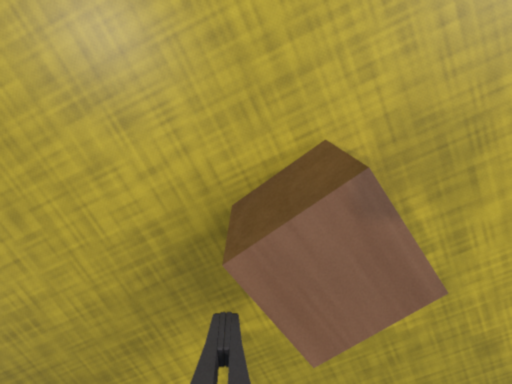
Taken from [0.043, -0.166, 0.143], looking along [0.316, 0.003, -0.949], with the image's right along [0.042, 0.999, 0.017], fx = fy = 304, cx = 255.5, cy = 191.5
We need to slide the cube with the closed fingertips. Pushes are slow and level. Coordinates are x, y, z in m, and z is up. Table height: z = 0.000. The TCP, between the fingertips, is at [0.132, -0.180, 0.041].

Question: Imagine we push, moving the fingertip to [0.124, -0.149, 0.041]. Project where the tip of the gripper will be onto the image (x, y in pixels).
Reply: [303, 301]

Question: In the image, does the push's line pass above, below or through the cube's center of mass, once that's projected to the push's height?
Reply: Below it

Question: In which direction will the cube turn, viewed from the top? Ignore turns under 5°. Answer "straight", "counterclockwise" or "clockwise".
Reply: counterclockwise

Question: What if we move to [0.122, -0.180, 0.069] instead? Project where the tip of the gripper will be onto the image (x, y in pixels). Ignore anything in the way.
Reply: [217, 360]

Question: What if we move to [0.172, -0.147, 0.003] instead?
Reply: [294, 328]

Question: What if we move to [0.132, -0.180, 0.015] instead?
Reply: [230, 282]
